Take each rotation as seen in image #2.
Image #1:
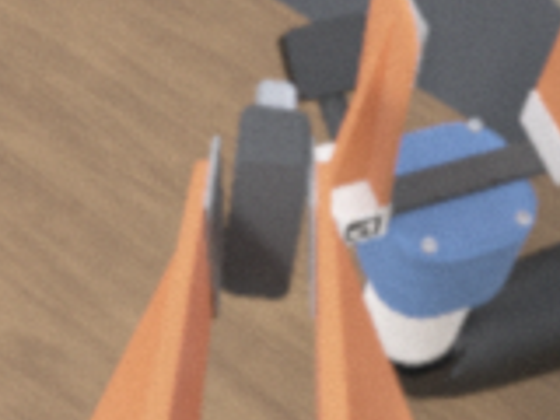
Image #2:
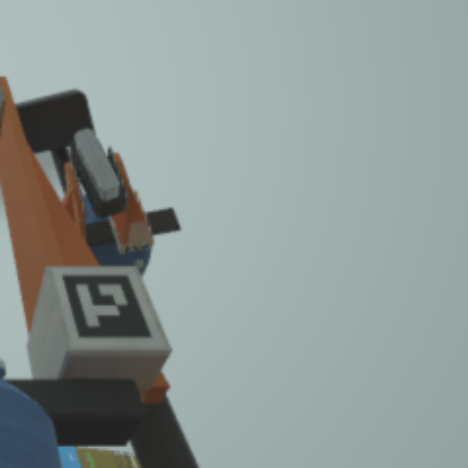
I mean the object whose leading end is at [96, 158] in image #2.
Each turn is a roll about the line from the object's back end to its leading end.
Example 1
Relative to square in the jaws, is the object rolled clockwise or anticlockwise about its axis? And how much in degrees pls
Anticlockwise, 8°
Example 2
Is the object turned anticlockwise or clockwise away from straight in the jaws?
Anticlockwise
